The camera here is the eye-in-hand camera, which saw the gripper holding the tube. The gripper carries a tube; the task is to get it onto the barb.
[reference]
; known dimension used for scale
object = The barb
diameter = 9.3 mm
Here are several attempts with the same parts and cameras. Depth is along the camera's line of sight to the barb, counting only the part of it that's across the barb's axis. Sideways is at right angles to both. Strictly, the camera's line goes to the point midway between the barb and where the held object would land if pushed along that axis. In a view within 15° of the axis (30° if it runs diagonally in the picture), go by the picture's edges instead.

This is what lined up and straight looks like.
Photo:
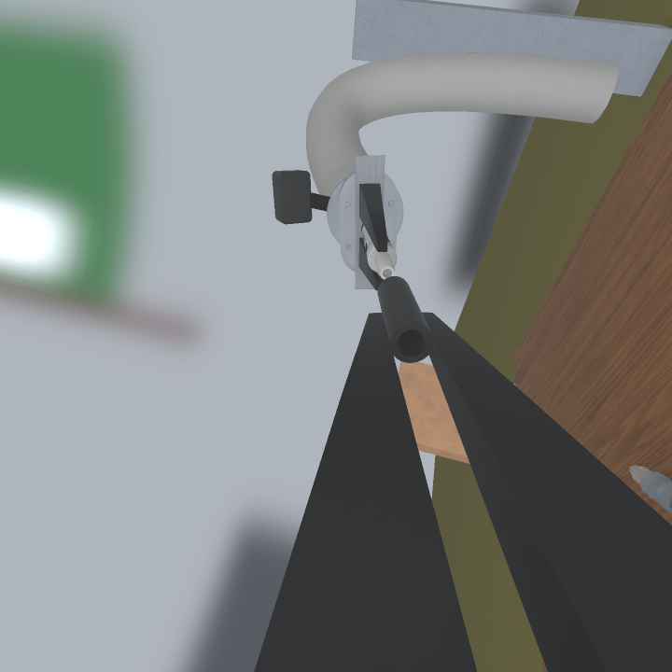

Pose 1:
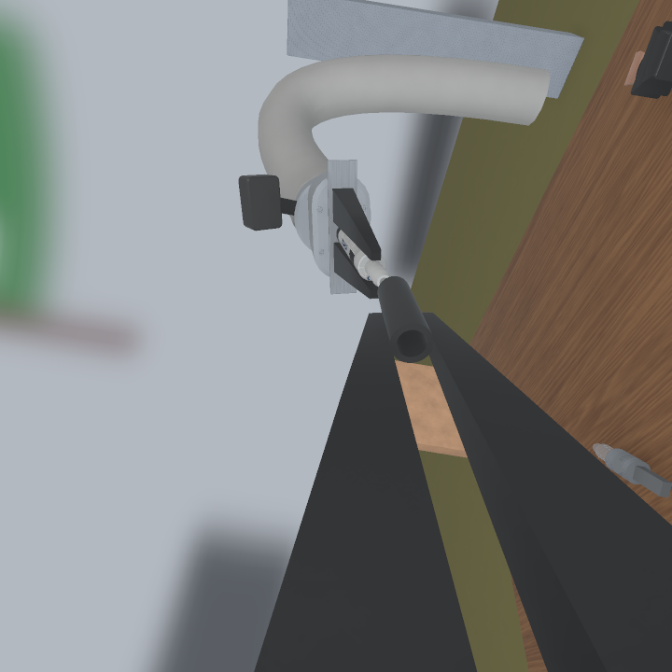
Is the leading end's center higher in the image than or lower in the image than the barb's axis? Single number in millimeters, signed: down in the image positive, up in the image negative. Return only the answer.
-4.4
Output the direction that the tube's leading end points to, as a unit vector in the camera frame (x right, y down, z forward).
[0.02, -0.42, 0.91]
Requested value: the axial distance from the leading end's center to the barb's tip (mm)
27.2 mm

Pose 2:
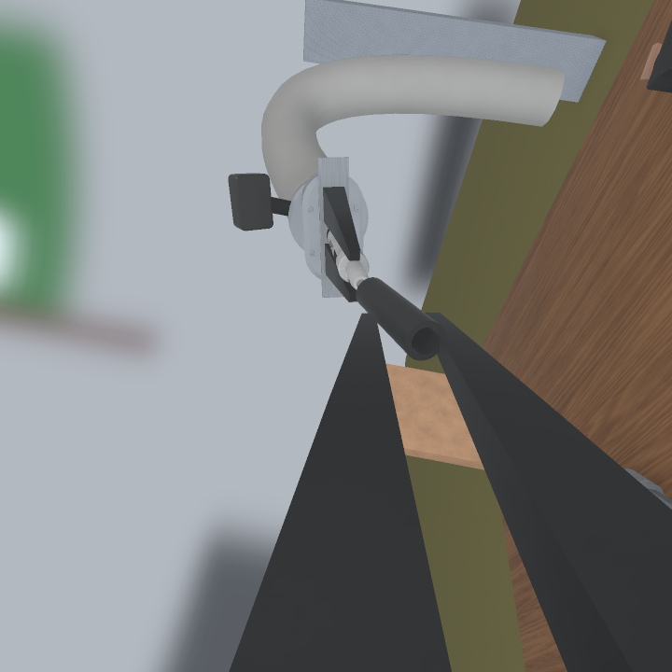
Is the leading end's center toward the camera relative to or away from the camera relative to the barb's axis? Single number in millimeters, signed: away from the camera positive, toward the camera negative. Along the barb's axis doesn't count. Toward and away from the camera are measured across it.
+1.2
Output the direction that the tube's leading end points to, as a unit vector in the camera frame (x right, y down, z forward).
[-0.26, -0.40, 0.88]
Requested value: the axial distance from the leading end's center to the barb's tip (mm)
12.8 mm

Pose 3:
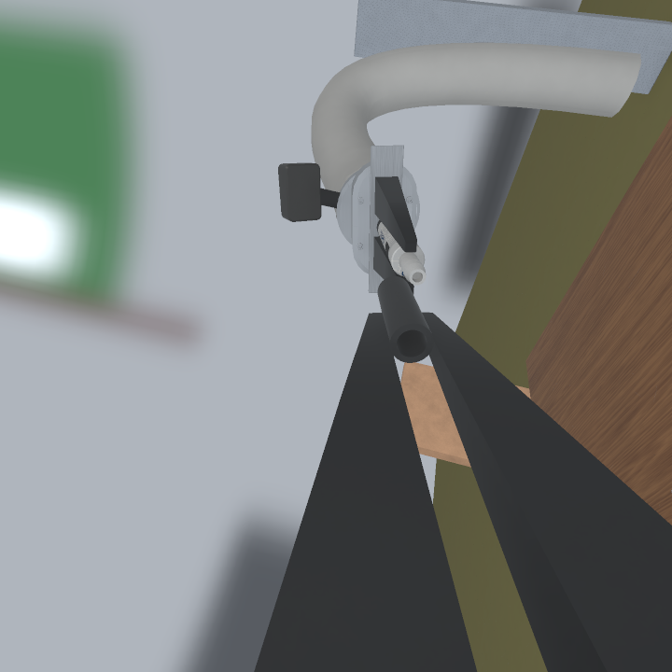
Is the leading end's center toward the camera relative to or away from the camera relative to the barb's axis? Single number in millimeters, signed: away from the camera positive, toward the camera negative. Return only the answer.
+1.2
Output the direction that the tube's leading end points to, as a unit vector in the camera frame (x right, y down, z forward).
[0.02, -0.42, 0.91]
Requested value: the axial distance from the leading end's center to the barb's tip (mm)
0.2 mm

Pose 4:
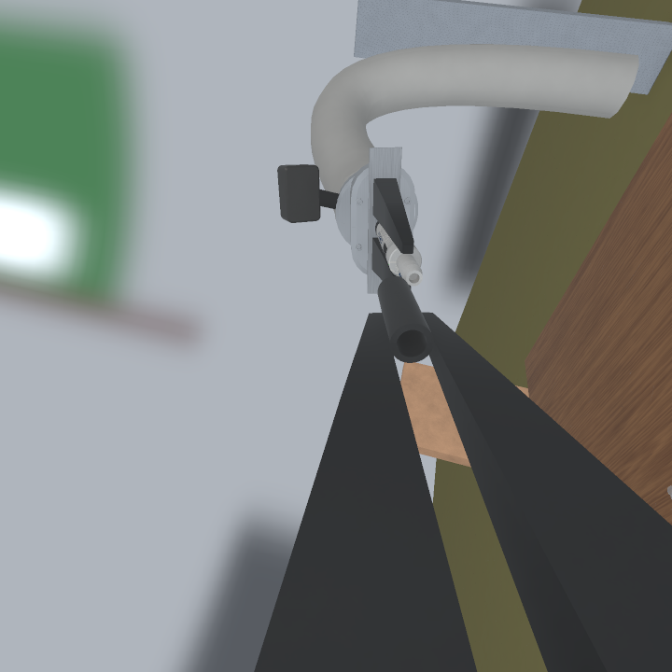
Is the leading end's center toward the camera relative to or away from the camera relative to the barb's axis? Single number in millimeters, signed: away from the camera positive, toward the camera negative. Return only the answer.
+0.7
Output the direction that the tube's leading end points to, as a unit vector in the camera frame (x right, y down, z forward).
[0.02, -0.42, 0.91]
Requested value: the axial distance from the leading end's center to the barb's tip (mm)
2.4 mm

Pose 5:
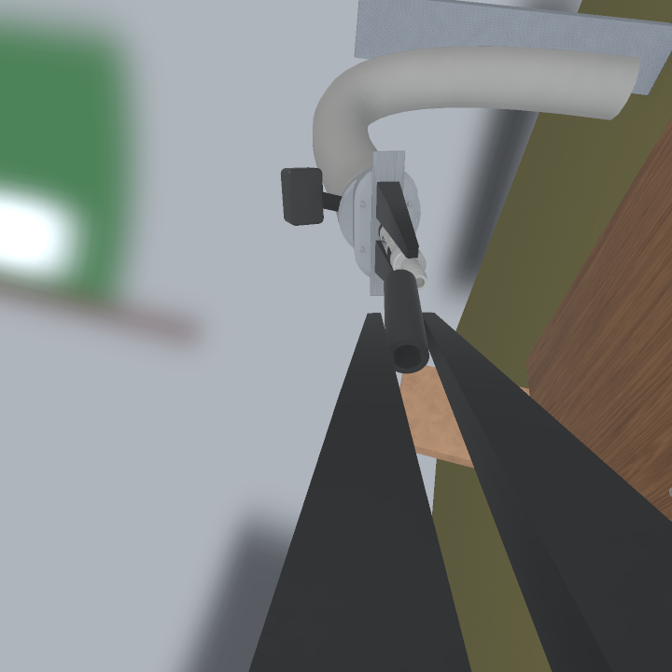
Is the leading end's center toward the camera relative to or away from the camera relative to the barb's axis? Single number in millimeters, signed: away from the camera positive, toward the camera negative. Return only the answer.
-5.0
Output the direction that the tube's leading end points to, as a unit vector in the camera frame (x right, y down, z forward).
[0.09, -0.57, 0.82]
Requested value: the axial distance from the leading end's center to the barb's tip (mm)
3.9 mm

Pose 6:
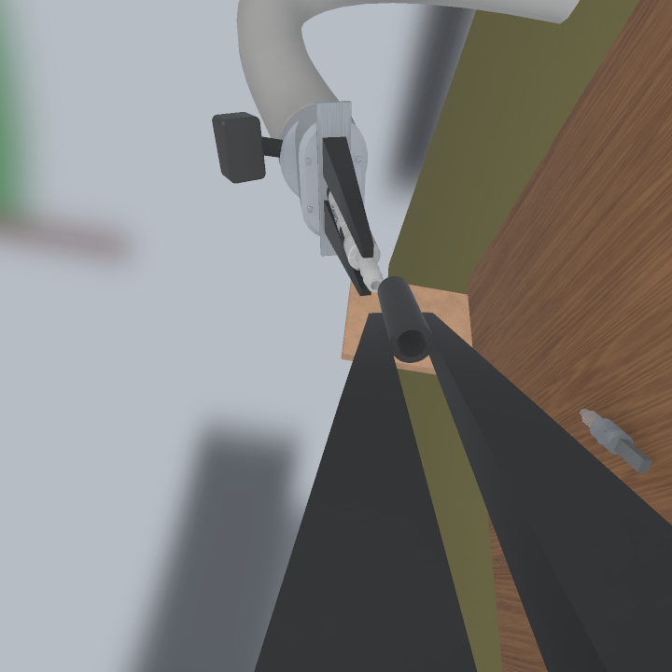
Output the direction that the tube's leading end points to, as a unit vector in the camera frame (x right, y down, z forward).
[0.02, -0.42, 0.91]
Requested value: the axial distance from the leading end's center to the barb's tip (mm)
6.2 mm

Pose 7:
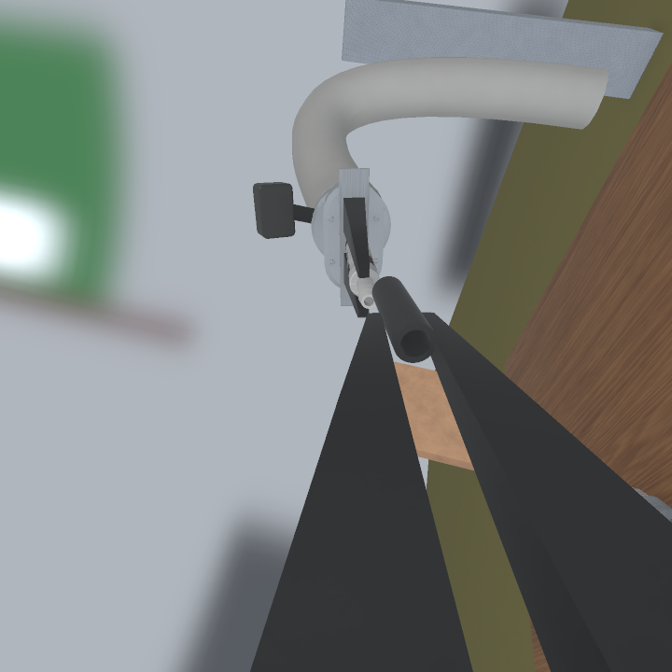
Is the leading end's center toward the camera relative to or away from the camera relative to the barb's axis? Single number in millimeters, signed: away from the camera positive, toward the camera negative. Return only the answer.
-5.9
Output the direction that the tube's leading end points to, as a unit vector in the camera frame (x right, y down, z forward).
[-0.05, -0.42, 0.90]
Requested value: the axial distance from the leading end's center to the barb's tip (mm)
10.4 mm
